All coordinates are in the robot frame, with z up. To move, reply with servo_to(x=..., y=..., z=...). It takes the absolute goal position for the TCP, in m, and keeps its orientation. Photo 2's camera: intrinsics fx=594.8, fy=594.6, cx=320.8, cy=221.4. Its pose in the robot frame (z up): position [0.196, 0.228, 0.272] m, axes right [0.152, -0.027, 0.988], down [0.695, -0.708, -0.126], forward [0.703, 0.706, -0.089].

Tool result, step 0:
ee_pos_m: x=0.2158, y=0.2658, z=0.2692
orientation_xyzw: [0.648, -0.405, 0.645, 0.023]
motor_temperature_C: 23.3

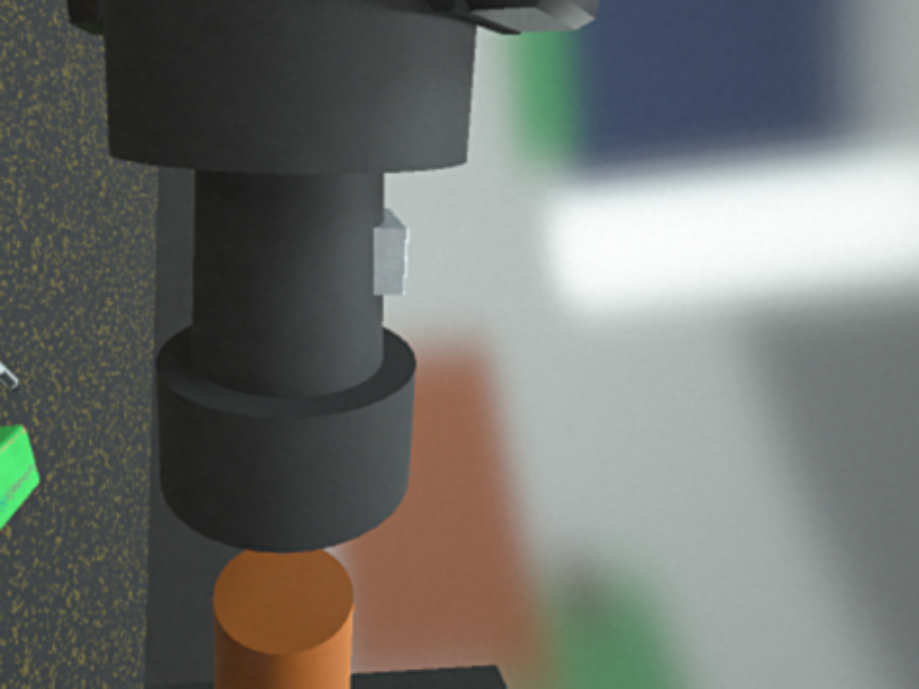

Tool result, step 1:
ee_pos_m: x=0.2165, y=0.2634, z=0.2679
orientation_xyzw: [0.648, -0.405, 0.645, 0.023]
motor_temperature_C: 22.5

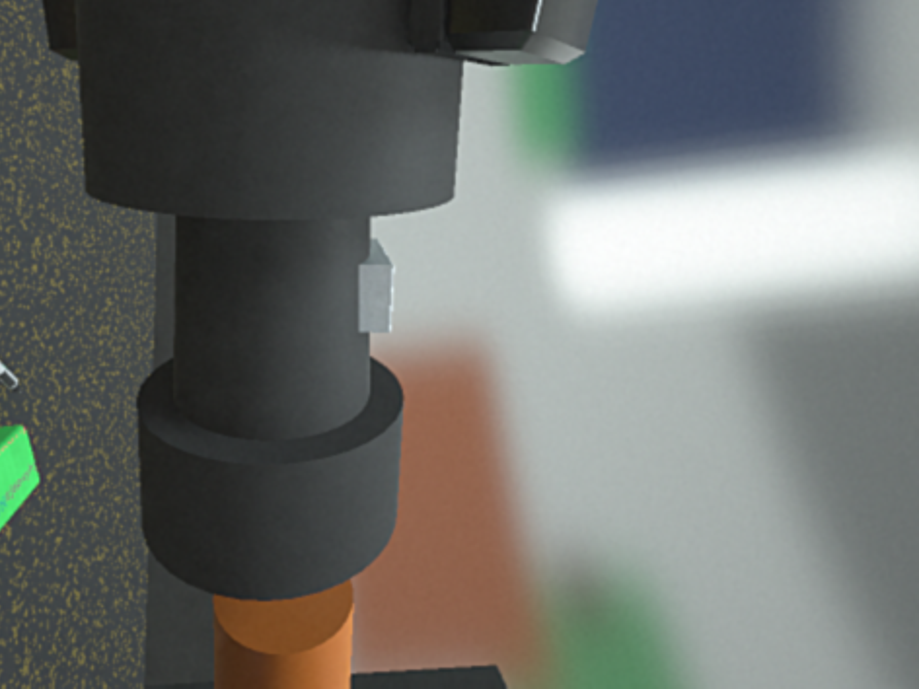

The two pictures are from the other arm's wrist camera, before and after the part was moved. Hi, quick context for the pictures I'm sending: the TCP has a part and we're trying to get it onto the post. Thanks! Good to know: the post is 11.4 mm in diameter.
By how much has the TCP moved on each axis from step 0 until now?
x=0.0007, y=-0.0024, z=-0.0013
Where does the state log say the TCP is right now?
x=0.2165, y=0.2634, z=0.2679
